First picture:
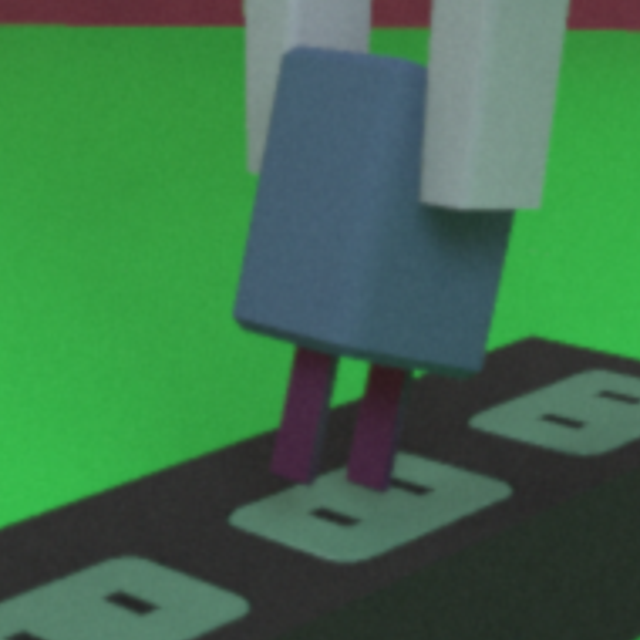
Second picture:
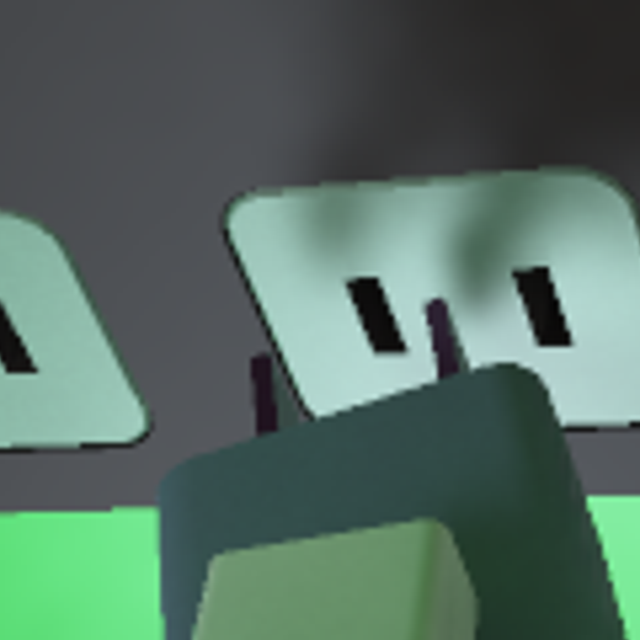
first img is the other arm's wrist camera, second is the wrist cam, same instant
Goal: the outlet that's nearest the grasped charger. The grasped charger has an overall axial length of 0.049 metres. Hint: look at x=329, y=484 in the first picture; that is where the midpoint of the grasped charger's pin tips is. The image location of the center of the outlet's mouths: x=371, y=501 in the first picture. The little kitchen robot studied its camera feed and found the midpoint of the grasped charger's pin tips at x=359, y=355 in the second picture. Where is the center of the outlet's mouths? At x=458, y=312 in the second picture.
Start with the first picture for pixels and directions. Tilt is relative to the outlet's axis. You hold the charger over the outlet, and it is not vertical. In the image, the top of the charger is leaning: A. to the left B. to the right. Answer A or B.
B

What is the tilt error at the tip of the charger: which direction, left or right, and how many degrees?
Left, 17°

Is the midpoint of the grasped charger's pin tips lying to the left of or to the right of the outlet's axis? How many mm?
left, 4.9 mm

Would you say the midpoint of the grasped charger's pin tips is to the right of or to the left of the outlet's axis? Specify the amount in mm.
left, 4.9 mm

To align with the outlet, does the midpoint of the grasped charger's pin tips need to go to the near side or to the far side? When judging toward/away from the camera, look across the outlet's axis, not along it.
far side

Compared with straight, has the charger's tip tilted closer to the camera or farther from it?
Closer to the camera.
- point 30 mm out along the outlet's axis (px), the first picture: x=352, y=265
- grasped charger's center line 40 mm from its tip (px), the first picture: x=397, y=154
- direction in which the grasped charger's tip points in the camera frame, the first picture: [-0.22, 0.96, 0.16]
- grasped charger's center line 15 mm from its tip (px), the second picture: x=383, y=501
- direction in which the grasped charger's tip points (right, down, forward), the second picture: [-0.19, -0.58, 0.79]
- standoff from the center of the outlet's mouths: 4.3 mm
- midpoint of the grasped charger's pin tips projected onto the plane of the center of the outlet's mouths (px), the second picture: x=374, y=314
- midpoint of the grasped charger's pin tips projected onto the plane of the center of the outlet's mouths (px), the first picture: x=332, y=517

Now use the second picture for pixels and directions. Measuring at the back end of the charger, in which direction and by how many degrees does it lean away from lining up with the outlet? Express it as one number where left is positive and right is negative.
-19°

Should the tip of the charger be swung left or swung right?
It should be swung right.

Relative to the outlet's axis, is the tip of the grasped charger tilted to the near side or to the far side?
far side

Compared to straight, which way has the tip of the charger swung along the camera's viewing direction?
Away from the camera
